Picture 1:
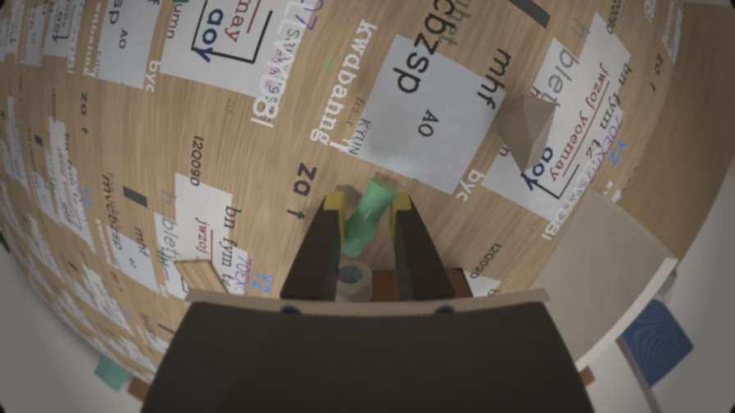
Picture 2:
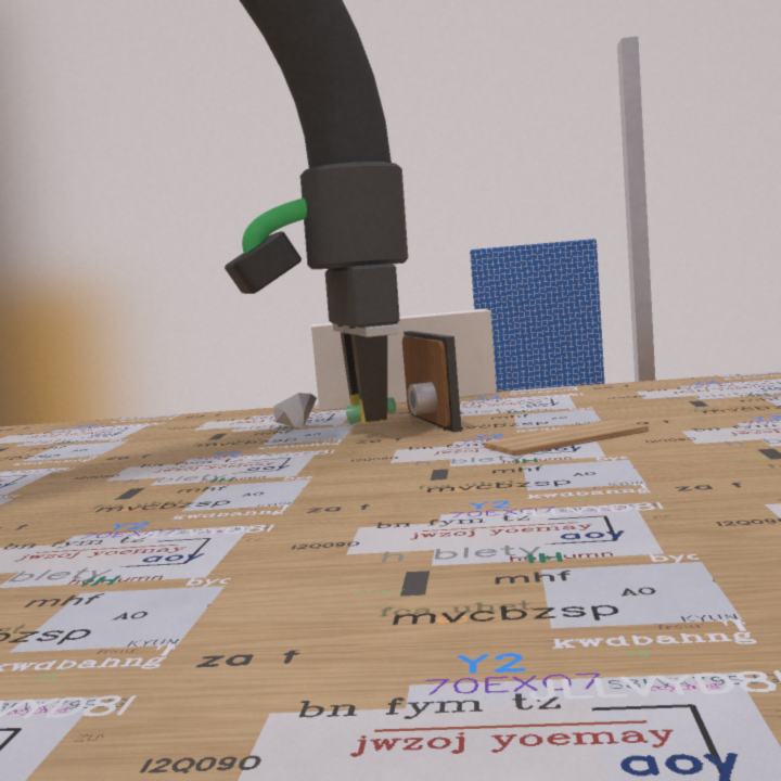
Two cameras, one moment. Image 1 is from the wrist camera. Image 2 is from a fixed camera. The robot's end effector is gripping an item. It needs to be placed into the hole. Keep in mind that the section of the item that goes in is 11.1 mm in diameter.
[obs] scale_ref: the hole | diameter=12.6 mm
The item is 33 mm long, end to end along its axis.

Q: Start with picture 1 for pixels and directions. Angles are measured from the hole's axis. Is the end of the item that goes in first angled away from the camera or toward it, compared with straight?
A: toward

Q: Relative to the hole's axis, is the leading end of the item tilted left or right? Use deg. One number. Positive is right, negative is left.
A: -30

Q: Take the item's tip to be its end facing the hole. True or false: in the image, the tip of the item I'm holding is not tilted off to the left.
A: False

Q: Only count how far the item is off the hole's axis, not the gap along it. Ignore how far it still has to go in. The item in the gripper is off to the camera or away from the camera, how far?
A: Away from the camera, 1 mm.

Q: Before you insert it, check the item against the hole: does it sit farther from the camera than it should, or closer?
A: Farther

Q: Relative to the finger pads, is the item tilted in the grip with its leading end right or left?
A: left
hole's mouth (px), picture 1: (349, 274)
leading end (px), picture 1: (347, 249)
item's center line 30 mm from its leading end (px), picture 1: (380, 192)
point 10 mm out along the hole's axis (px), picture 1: (348, 258)
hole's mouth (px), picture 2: (412, 399)
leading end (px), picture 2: (394, 404)
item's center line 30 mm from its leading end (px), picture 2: (353, 414)
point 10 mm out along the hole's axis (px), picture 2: (399, 401)
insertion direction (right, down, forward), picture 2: [0.96, -0.12, 0.27]
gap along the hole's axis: 14 mm
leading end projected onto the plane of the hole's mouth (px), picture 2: (413, 401)
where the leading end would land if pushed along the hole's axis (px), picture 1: (348, 272)

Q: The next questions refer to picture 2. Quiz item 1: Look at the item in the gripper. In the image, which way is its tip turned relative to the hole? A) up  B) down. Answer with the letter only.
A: A
